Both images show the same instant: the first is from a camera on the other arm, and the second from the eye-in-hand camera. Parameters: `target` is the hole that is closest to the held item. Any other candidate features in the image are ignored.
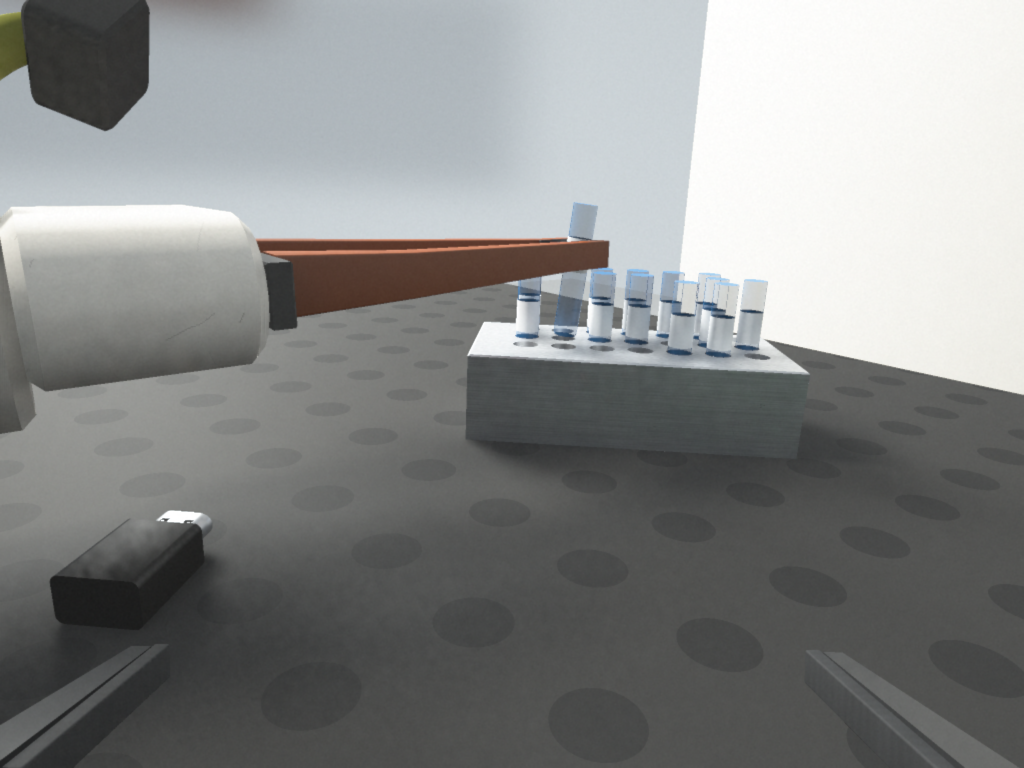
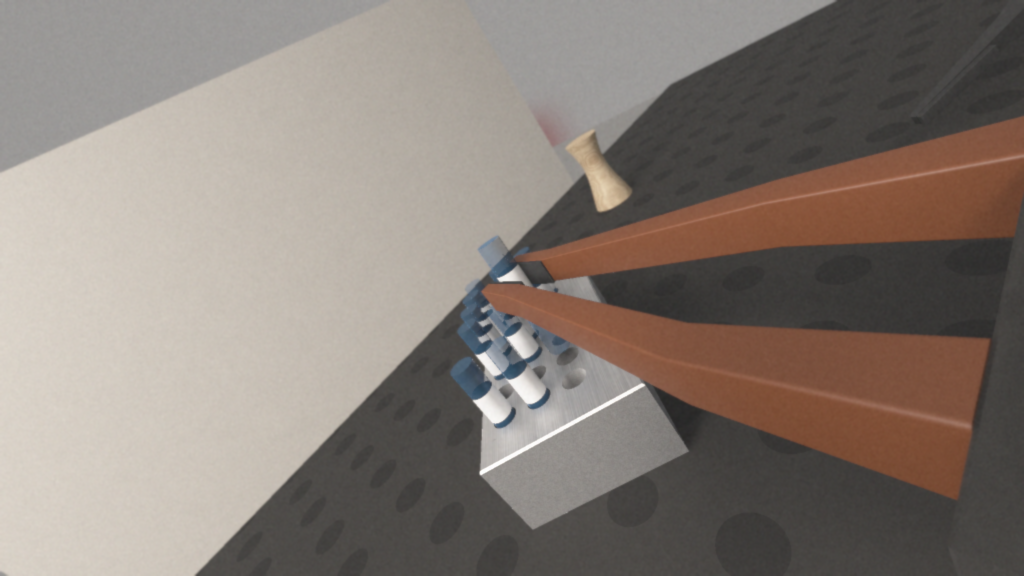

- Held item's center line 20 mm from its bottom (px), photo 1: [573, 282]
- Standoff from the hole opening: 4.6 mm
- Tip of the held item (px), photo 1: [564, 334]
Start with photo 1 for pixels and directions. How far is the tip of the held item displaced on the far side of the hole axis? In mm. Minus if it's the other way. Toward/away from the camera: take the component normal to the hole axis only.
0.1
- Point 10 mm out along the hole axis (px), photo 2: [553, 337]
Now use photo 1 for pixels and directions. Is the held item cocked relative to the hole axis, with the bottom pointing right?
No
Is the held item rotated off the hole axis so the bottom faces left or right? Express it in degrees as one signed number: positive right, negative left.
-5.5
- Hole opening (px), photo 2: [567, 356]
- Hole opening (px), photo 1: [563, 346]
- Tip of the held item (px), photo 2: [561, 347]
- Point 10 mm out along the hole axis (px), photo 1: [565, 320]
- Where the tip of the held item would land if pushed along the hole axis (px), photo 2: [567, 356]
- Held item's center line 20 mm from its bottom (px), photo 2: [532, 306]
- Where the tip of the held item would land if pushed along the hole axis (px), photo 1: [563, 346]
